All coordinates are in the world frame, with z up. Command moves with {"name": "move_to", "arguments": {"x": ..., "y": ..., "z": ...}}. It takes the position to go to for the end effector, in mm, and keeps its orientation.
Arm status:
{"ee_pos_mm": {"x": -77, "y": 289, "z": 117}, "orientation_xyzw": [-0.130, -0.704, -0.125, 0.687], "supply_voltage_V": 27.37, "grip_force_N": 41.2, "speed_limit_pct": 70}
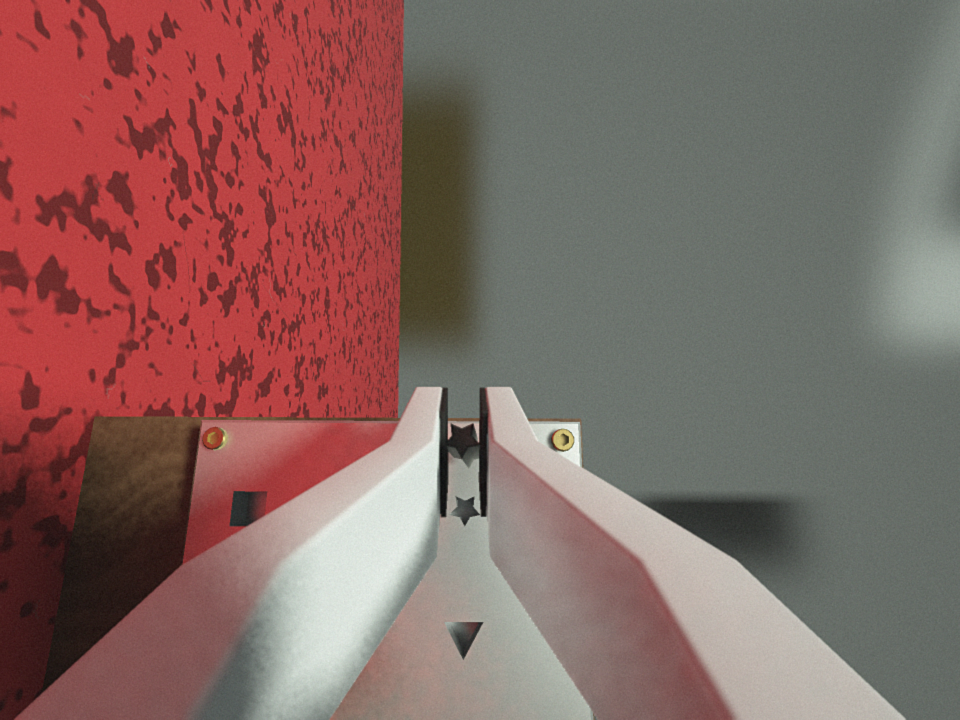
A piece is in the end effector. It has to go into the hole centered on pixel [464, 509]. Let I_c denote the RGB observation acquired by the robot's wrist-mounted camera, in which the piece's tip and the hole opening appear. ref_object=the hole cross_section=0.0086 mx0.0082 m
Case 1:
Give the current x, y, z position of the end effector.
{"x": -77, "y": 289, "z": 117}
